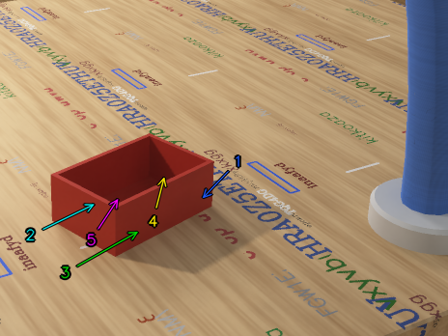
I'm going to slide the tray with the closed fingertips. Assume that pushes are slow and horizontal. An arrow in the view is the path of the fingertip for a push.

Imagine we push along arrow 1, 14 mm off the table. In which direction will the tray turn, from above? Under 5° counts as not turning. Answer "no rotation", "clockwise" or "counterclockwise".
clockwise
